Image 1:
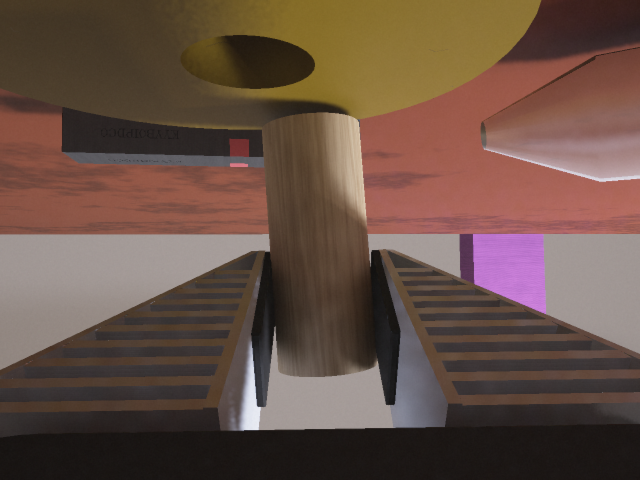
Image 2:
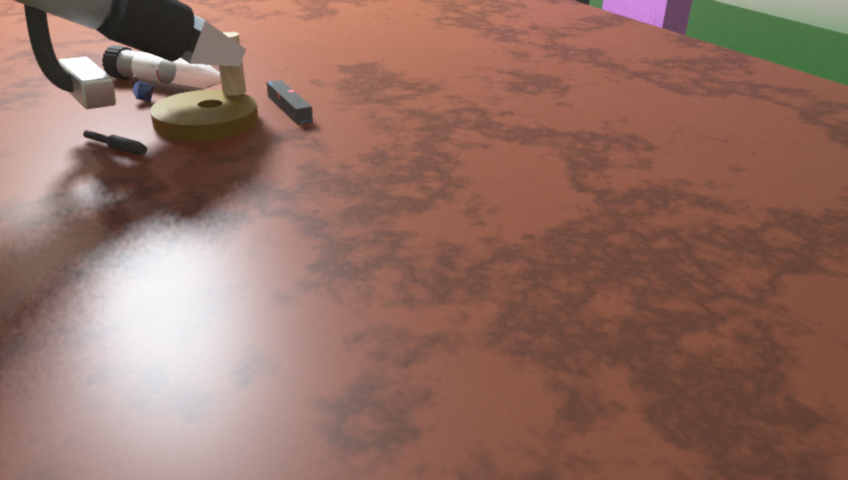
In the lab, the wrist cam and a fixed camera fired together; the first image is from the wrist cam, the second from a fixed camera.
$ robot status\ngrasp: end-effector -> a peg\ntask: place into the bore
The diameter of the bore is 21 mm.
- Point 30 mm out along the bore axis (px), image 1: [249, 254]
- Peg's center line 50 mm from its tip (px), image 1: [327, 364]
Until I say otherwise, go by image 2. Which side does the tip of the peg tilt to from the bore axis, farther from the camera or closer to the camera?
Closer
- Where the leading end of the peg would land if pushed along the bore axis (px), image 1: [310, 116]
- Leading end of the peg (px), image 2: [234, 92]
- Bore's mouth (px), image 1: [249, 65]
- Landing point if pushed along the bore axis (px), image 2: [234, 94]
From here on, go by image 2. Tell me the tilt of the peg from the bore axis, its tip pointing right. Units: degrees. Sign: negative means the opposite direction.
+1
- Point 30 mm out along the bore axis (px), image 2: [205, 69]
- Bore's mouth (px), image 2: [210, 103]
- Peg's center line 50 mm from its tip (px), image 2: [226, 34]
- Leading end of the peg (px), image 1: [310, 127]
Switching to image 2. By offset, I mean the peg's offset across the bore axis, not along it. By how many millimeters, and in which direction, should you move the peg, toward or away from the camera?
19.0 mm toward the camera
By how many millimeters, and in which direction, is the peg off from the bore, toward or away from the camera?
19.0 mm away from the camera
